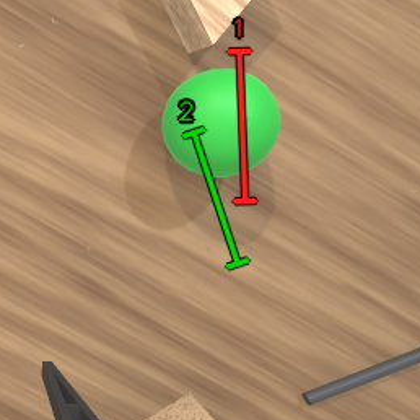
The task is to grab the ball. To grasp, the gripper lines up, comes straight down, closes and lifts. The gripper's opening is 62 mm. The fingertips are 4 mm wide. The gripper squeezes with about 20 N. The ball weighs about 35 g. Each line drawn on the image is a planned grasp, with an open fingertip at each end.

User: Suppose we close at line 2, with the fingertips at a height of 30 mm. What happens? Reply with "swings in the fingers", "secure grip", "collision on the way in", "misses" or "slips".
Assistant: collision on the way in
